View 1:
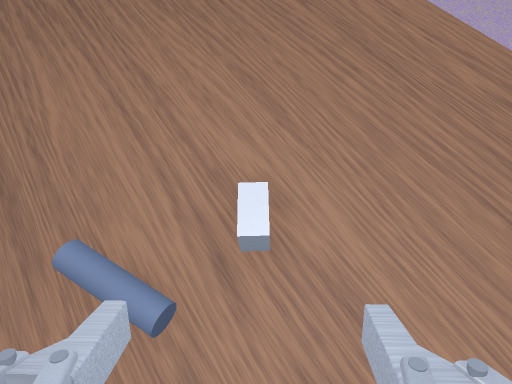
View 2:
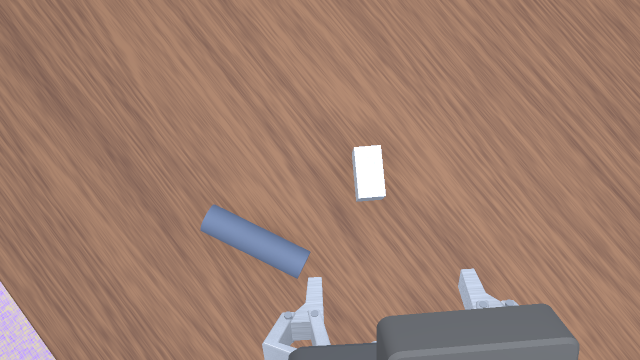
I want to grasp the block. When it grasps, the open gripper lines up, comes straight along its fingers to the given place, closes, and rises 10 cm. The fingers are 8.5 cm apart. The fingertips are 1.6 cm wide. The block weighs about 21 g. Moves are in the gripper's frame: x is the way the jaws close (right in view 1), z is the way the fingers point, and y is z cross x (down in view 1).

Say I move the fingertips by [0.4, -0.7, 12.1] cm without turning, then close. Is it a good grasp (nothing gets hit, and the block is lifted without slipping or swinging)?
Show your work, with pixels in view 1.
Open fingertips: [203, 201] and [323, 201]
Their height above the table: 1.6 cm
Way in: clear.
The fingers overlap it by 2.7 cm from their tips.
Width at the pads: 2.1 cm
Once gripped, the pads press on it head-on.
Weight: about 21 g
Center of mass: [254, 217]
The pads can hold that.
Answer: Yes

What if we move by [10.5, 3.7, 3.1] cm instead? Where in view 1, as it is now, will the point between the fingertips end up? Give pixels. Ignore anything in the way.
[474, 350]

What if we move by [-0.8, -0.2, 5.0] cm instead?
[235, 254]
